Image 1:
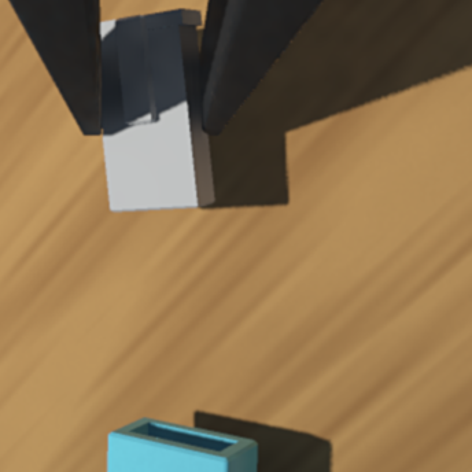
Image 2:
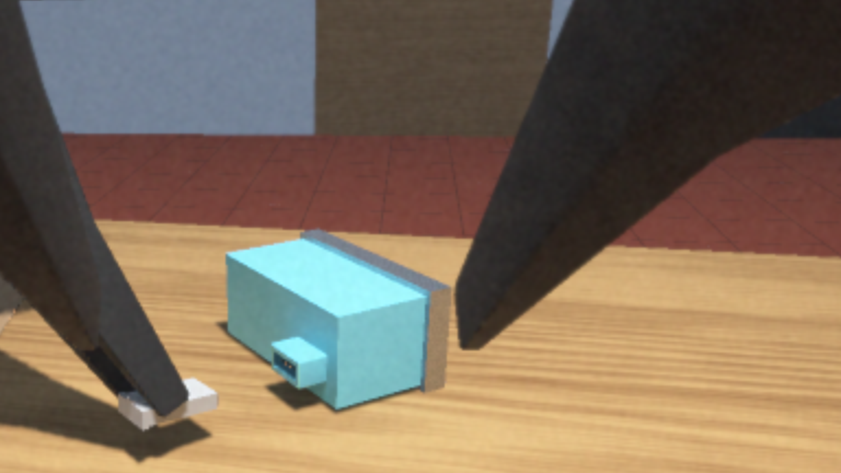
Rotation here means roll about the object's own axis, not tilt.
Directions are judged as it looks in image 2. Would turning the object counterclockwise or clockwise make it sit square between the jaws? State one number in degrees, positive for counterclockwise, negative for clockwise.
+32
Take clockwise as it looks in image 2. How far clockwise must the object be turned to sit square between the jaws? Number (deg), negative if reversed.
-32
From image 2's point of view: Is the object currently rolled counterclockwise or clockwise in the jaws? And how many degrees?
clockwise, 32°
